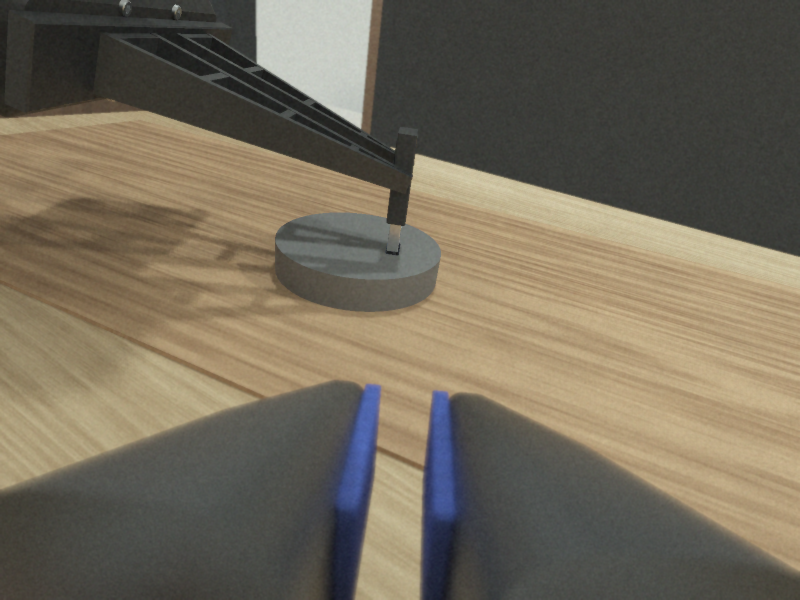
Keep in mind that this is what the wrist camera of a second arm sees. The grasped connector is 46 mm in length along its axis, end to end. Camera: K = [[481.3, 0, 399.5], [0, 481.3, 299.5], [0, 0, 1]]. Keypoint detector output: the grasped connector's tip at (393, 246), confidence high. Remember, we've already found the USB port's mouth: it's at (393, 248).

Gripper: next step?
It's lined up and straight, so push it straight in.

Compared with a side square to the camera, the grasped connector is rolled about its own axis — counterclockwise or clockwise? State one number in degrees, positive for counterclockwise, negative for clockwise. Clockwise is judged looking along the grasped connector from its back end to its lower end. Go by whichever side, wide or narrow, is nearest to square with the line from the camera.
-1.0

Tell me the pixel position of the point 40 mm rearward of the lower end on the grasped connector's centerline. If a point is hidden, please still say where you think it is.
(406, 148)

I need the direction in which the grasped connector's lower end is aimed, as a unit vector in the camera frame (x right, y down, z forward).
[-0.13, 0.86, 0.49]

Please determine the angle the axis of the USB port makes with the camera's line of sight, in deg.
67.0°

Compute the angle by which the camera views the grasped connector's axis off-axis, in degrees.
67.0°

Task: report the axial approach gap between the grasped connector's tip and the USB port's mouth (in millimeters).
1.0 mm

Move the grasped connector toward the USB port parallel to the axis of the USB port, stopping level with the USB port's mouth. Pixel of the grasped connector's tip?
(392, 248)

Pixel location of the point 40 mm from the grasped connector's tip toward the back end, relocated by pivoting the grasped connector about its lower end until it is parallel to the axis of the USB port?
(406, 147)
